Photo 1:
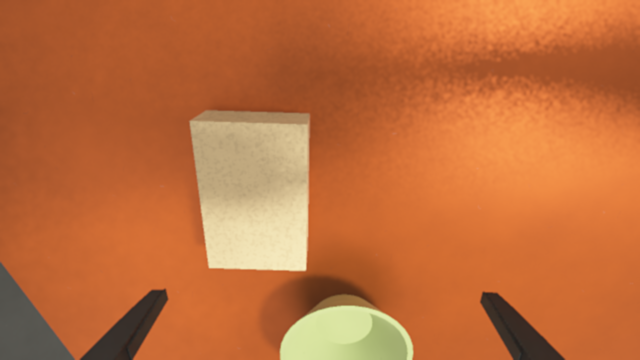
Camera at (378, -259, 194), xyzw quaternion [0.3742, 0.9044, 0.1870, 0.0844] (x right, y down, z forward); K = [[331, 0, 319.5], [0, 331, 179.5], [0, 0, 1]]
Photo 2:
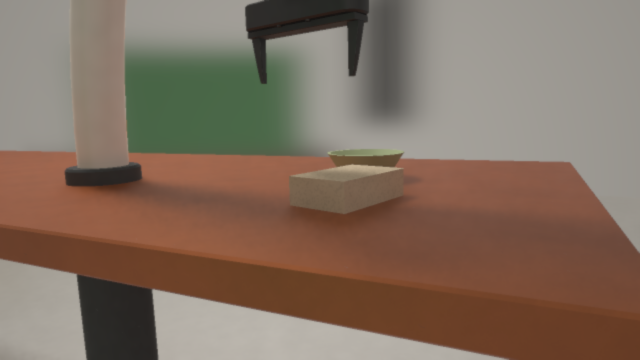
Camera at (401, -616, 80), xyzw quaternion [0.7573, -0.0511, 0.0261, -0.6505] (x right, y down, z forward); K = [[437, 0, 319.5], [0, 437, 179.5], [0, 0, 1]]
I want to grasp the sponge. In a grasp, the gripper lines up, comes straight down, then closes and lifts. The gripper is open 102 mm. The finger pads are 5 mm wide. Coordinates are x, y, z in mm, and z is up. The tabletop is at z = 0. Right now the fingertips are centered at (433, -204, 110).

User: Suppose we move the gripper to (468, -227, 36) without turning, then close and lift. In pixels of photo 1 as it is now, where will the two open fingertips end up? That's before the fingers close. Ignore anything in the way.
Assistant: (154, 208) and (342, 209)

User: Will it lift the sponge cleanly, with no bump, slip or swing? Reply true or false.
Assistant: false
